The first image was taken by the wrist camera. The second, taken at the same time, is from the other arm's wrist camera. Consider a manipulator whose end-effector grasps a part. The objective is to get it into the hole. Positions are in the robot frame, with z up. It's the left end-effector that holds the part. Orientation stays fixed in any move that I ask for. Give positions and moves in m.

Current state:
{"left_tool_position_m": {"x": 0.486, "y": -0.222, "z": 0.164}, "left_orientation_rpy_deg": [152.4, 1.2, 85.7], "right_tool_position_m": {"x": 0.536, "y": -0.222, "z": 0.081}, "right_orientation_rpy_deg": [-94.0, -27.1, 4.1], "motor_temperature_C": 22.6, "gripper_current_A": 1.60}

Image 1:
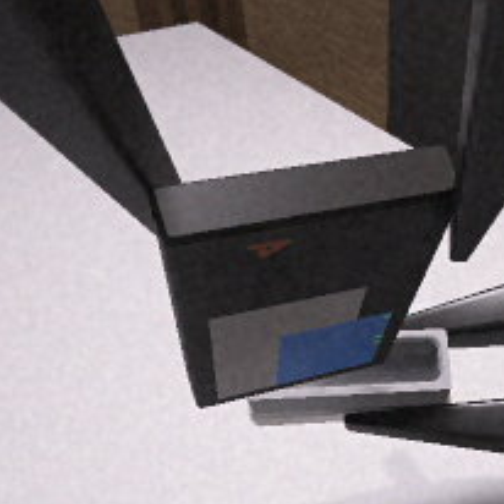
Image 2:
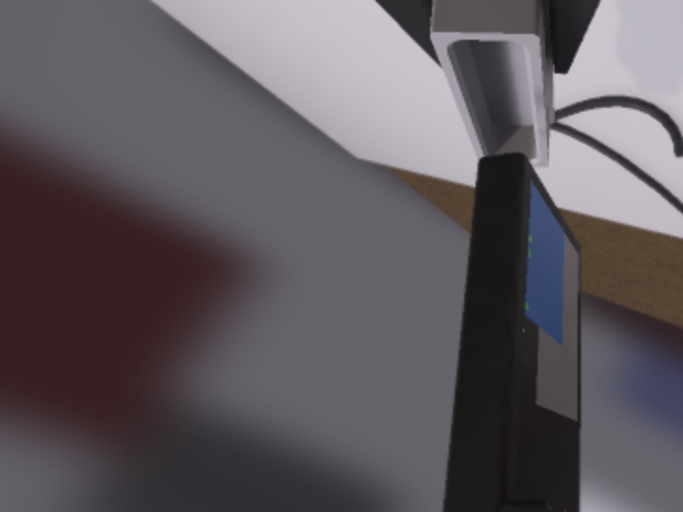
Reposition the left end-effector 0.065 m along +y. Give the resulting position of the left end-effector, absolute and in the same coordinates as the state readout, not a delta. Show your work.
Now at {"x": 0.486, "y": -0.222, "z": 0.164}
Move by {"x": 0.000, "y": 0.065, "z": 0.000}
x: 0.486 + 0.000 = 0.486
y: -0.222 + 0.065 = -0.157
z: 0.164 + 0.000 = 0.164
Answer: {"x": 0.486, "y": -0.157, "z": 0.164}
